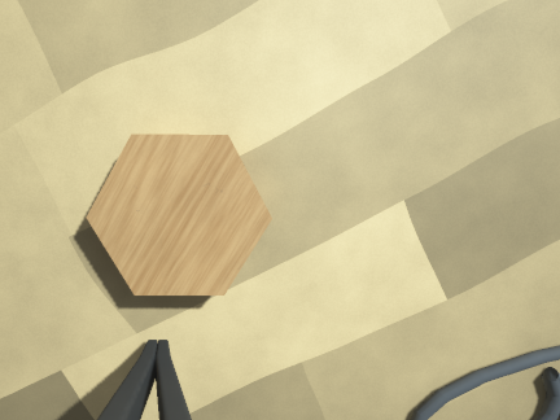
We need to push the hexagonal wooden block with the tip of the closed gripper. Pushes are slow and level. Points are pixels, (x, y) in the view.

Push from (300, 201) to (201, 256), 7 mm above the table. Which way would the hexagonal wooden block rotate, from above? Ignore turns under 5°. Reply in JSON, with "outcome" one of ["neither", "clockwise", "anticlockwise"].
{"outcome": "clockwise"}
